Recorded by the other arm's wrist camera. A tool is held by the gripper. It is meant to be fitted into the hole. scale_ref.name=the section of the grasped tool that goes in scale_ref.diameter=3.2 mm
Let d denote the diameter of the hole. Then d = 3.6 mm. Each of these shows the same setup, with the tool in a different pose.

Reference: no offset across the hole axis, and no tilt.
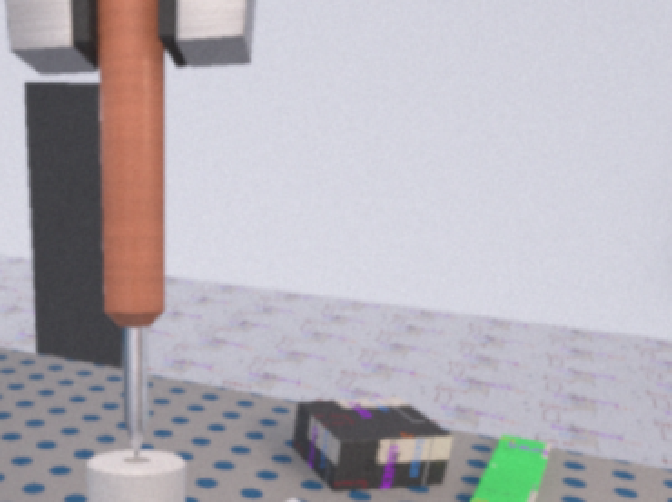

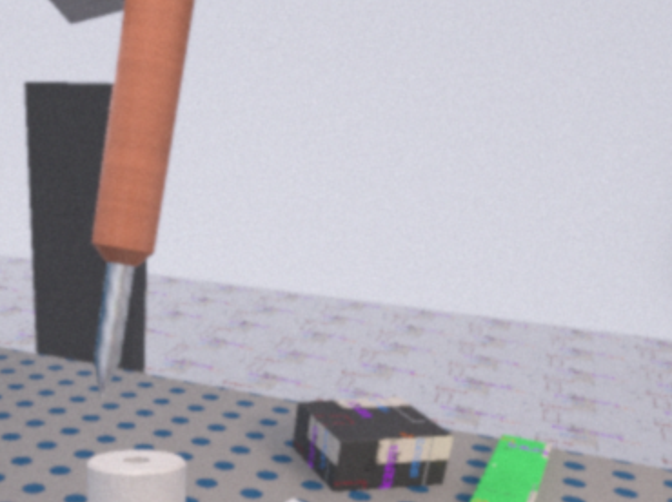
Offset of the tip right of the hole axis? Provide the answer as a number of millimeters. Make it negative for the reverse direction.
-4.4

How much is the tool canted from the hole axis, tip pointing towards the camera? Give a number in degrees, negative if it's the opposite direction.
-3

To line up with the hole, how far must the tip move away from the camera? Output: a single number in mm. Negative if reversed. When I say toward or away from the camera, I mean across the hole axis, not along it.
0.2

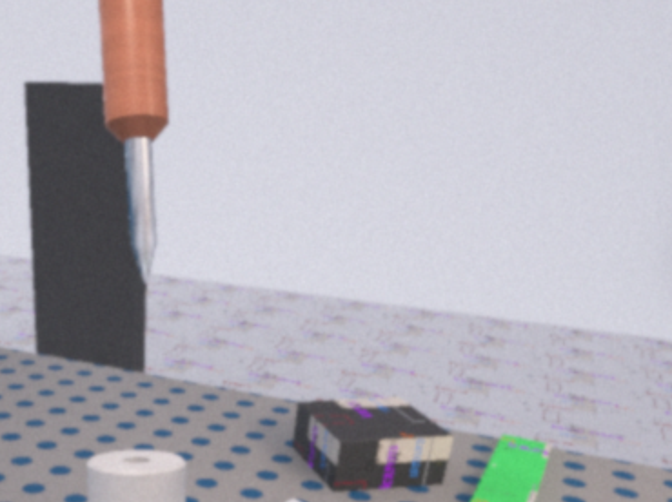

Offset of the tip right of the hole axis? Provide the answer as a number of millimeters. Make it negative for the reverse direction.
1.4

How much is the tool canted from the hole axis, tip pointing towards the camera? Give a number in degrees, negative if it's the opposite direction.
6

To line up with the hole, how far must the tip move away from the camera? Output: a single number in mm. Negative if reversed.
-0.1

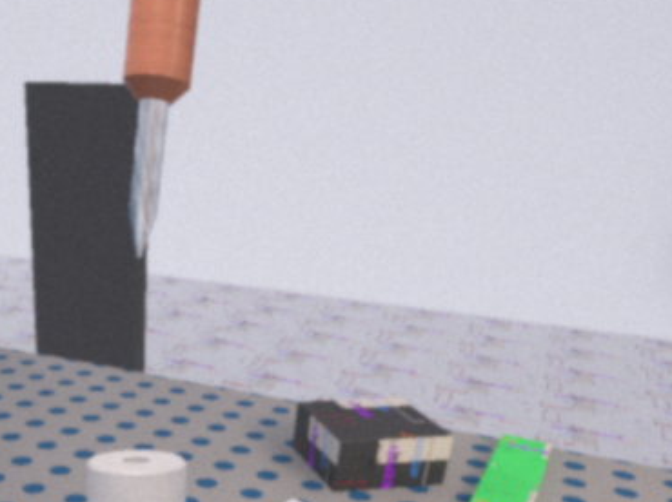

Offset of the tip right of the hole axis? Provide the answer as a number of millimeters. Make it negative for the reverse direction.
0.5

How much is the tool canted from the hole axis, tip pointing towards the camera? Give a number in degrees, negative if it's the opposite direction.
1

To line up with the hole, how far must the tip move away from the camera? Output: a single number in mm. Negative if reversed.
4.4

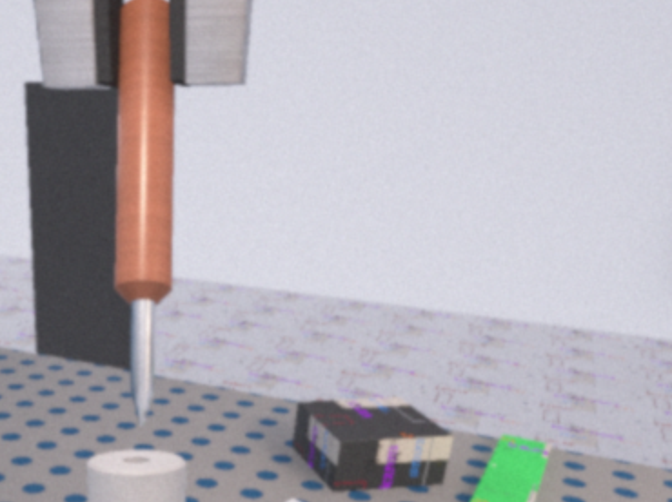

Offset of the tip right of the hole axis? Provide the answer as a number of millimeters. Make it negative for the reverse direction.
0.7

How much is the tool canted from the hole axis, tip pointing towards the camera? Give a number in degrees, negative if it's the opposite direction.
18

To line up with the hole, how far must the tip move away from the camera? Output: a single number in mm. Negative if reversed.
-2.4

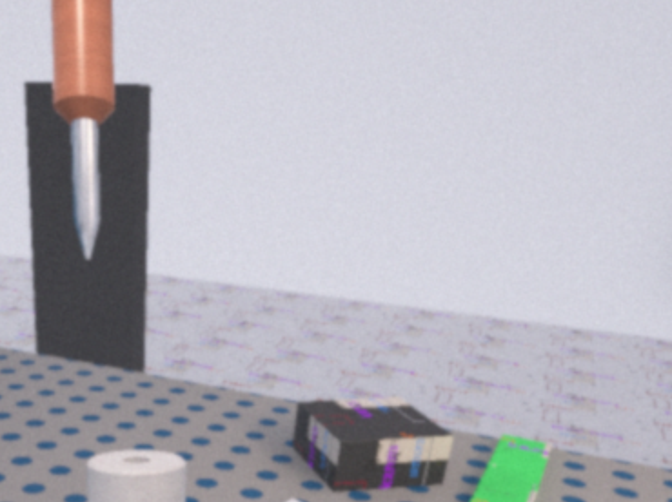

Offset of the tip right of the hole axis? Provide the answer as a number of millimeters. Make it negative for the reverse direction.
-5.8

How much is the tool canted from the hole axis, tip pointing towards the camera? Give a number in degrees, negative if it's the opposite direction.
9

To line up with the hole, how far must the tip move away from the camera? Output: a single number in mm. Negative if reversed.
-4.7

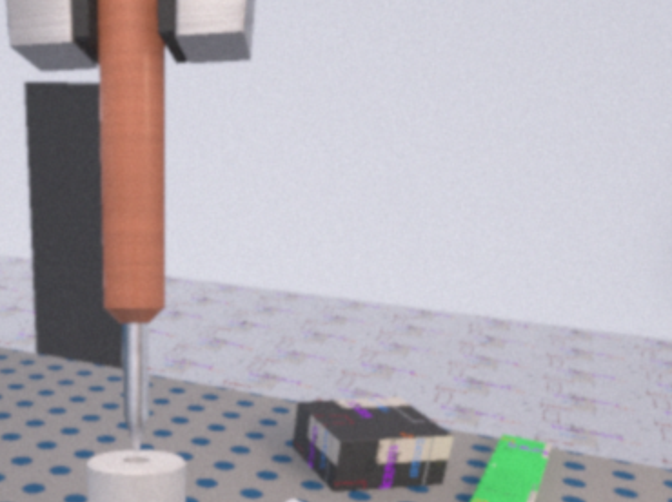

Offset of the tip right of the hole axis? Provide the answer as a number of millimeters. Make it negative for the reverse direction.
0.0

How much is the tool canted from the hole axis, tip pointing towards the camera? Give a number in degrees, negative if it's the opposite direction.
0

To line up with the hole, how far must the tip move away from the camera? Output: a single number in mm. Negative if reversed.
0.0

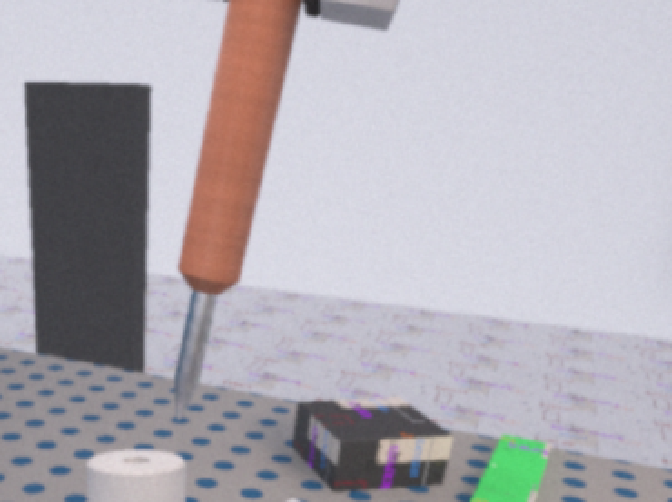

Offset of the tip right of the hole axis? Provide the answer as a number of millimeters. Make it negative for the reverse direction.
5.5

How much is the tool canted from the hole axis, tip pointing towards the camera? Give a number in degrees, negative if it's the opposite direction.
-9

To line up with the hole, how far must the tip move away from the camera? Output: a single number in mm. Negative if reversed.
-0.2
